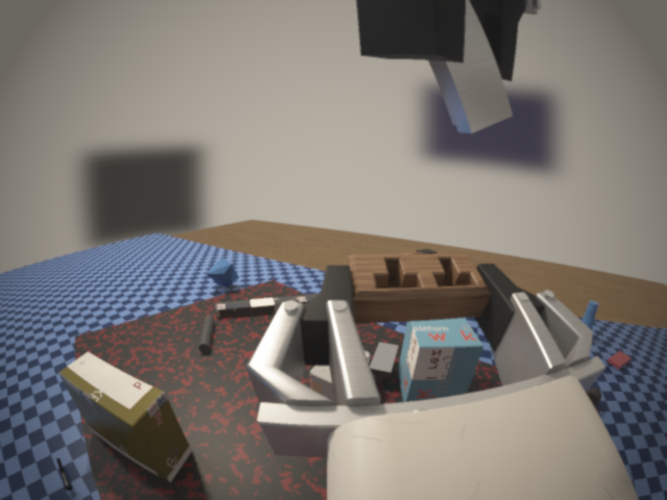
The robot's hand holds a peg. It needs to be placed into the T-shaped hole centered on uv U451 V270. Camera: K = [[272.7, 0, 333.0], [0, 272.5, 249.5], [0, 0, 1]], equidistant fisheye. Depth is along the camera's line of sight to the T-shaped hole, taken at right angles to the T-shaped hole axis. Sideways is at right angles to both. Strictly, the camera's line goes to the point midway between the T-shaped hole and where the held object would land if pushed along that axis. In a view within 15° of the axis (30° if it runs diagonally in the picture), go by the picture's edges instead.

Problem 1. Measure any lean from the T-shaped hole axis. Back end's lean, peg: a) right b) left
b
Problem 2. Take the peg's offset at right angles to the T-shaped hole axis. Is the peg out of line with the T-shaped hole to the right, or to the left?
left
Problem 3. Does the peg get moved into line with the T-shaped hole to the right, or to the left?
right
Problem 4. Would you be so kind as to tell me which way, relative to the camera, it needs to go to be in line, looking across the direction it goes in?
Away from the camera
